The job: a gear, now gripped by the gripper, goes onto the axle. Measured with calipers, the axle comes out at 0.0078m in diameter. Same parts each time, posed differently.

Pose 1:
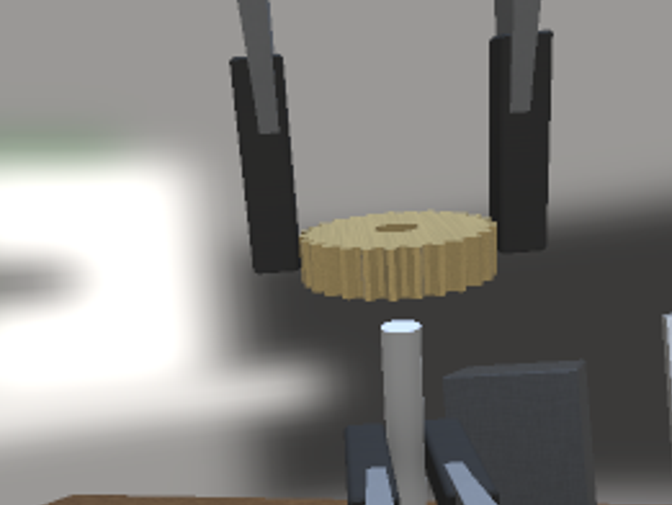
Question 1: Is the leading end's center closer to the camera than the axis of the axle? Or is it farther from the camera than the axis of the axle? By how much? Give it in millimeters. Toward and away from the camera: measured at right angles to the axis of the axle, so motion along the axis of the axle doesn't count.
0 mm
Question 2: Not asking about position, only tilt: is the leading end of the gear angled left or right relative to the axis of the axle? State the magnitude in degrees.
0°

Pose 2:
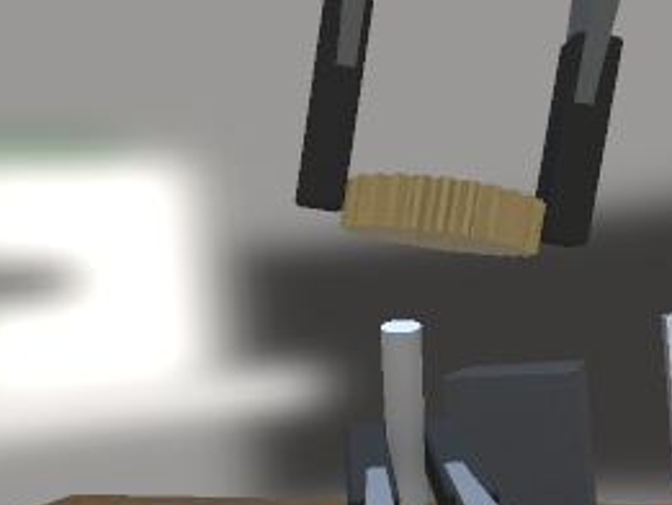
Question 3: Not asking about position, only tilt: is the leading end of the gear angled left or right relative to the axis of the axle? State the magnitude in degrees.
left, 11°

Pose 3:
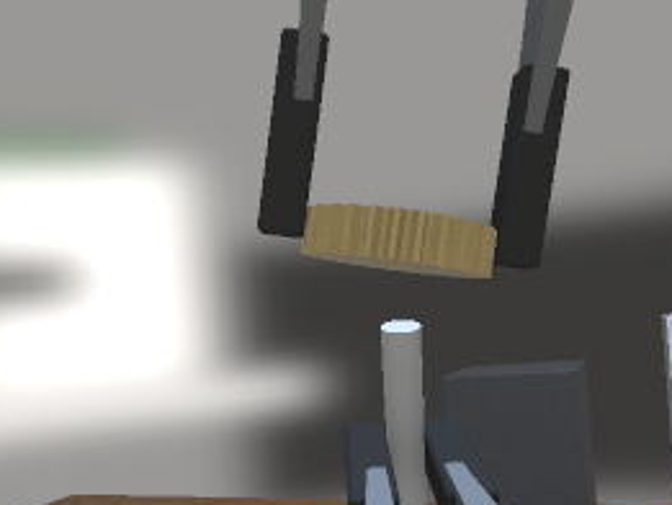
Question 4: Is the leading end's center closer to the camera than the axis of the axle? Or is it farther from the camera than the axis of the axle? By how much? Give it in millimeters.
farther, 3 mm
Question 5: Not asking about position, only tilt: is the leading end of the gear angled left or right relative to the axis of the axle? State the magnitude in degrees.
left, 11°
